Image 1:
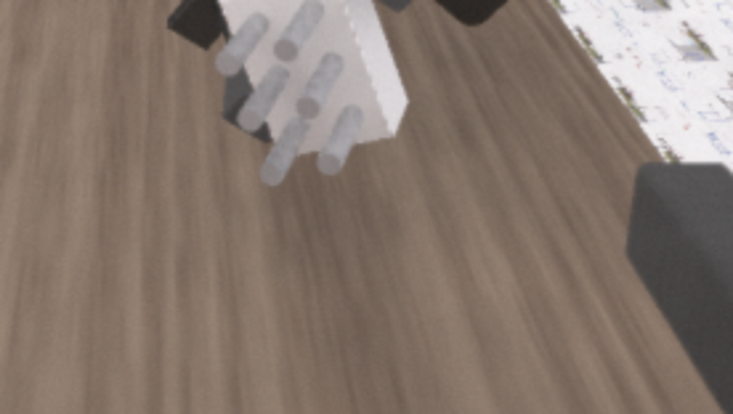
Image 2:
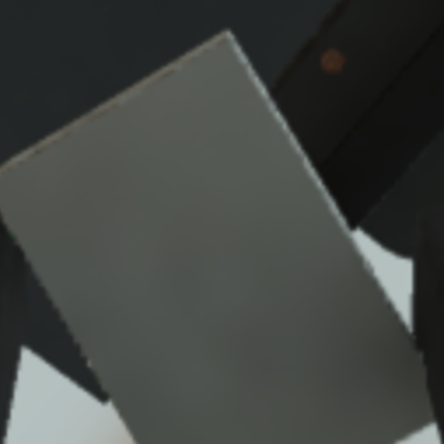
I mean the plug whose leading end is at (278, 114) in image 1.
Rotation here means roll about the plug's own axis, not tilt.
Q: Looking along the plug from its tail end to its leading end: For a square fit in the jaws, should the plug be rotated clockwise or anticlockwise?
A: clockwise
